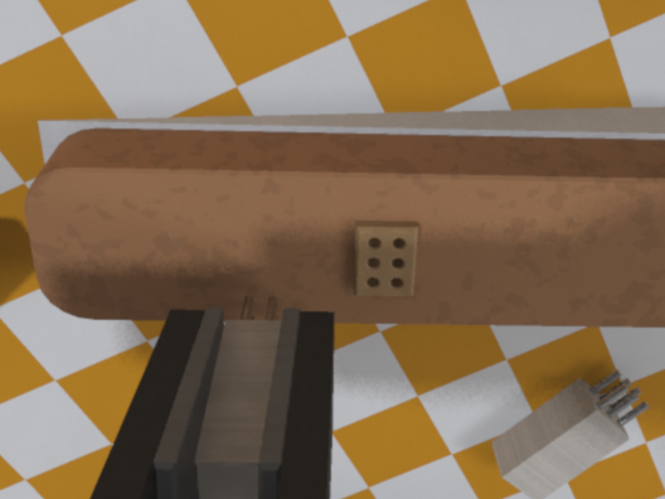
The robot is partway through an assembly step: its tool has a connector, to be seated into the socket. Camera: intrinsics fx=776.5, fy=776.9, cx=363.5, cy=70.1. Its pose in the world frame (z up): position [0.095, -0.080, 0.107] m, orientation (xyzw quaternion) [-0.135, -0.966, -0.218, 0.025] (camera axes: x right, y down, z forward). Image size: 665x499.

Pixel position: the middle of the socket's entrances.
[385, 264]
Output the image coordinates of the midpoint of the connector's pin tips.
[261, 318]
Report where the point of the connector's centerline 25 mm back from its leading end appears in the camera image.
[238, 464]
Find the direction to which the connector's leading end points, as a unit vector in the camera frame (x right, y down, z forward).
[-0.01, -0.40, 0.92]
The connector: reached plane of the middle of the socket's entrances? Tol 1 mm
yes
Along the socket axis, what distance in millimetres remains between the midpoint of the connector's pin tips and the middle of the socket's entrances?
0.2 mm
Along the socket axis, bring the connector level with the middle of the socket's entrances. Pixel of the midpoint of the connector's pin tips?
[261, 316]
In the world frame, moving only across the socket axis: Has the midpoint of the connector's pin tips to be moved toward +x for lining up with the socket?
no
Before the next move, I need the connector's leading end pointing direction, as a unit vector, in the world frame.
[-0.09, 0.04, -1.00]
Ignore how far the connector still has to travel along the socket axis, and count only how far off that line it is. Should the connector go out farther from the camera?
No
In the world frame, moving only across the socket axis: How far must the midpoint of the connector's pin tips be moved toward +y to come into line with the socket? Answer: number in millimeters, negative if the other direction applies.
-4.6
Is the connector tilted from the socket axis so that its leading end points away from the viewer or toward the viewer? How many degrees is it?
away, 1°
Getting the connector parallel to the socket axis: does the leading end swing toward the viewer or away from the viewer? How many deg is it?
toward, 1°
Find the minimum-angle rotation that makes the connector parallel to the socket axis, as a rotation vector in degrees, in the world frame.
[-1, 0, 0]
